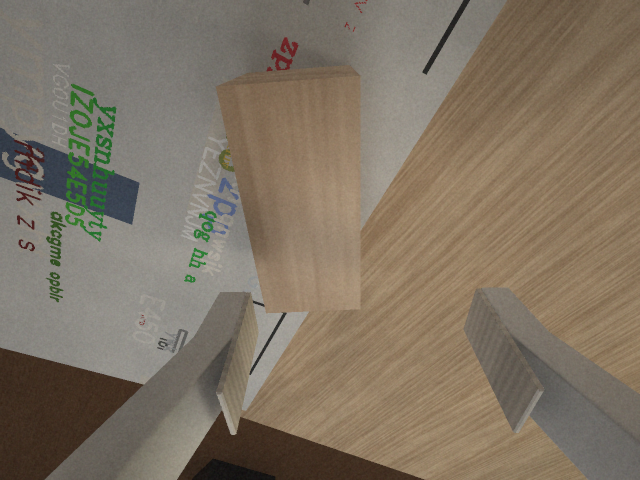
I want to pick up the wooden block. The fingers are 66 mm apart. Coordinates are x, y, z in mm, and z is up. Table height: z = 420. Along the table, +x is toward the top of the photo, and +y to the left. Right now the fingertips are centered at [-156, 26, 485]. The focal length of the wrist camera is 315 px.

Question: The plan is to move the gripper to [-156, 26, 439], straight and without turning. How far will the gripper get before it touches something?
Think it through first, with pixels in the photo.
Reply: Path of the gripper's tip: [361, 311] to [350, 235]
Height above the table: 65 mm to 19 mm
After 23 mm, a finger hits the wooden block at [262, 249].
Answer: About 23 mm

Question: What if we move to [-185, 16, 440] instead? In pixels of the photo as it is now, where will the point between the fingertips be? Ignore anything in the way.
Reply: [369, 287]

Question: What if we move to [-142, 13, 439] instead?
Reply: [386, 204]

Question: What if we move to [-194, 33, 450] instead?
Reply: [333, 315]

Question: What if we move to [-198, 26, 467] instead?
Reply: [350, 351]
